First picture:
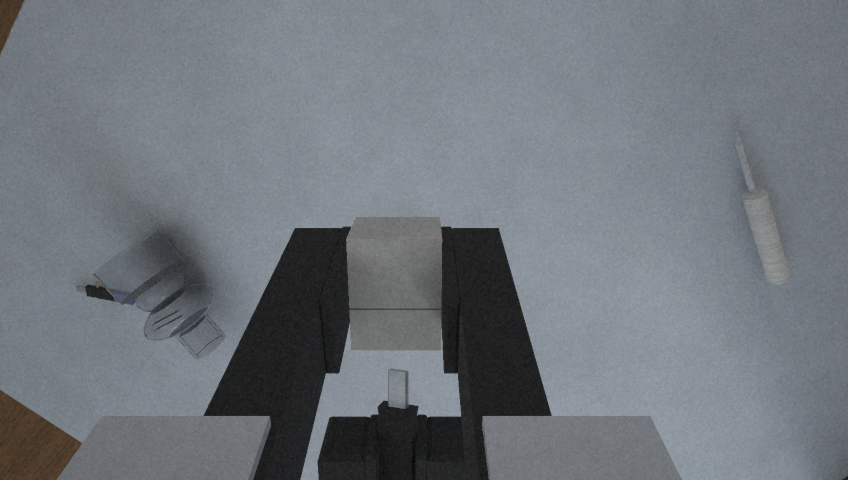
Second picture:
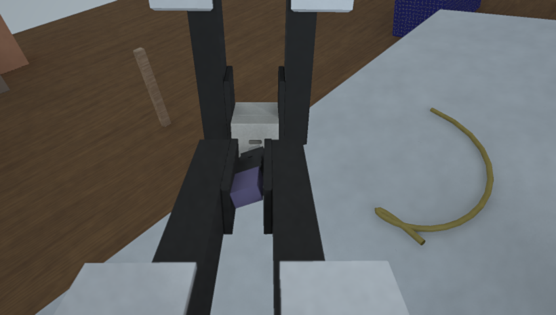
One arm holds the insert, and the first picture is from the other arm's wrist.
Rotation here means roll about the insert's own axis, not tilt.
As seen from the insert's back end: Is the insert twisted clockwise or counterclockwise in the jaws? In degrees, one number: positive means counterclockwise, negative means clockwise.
19

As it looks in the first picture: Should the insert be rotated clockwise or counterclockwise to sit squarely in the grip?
Counterclockwise

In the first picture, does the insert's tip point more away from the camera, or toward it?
Toward

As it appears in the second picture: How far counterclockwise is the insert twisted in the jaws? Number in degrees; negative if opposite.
19
